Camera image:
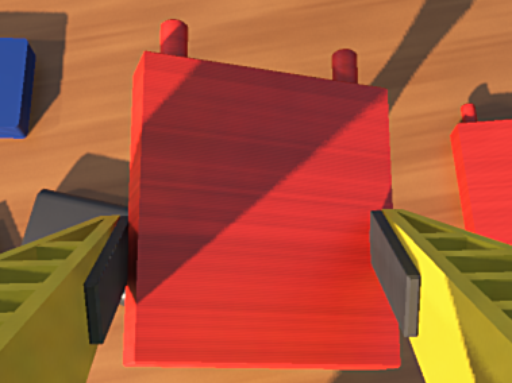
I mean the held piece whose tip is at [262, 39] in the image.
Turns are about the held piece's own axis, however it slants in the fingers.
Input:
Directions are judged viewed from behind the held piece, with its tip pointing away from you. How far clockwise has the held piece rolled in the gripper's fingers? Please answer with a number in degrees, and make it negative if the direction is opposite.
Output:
20
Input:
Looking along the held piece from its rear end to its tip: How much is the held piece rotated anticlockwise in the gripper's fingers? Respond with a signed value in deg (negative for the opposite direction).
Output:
-20
